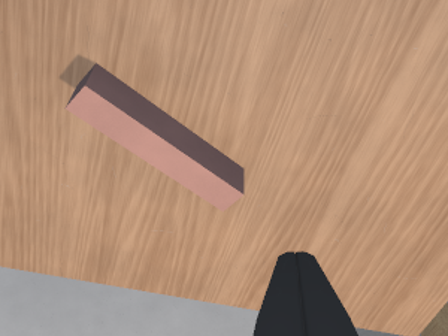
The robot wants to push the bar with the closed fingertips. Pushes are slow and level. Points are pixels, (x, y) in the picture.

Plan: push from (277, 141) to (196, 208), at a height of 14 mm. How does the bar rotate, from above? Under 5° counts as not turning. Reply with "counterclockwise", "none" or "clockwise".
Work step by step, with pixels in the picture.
In the picture, it goes mostly left.
The center of mass is at (163, 141).
The push's line passes below the center of mass.
Pushing left, below the center of mass, turns it clockwise.
Answer: clockwise
